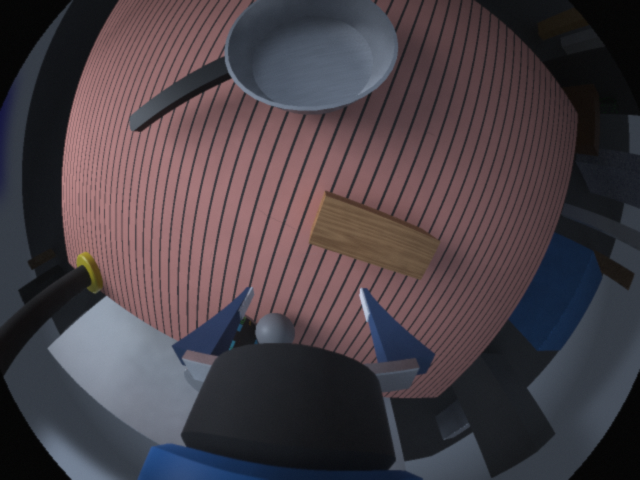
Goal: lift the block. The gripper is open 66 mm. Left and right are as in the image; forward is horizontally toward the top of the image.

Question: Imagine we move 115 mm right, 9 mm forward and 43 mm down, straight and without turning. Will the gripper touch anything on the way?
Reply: No
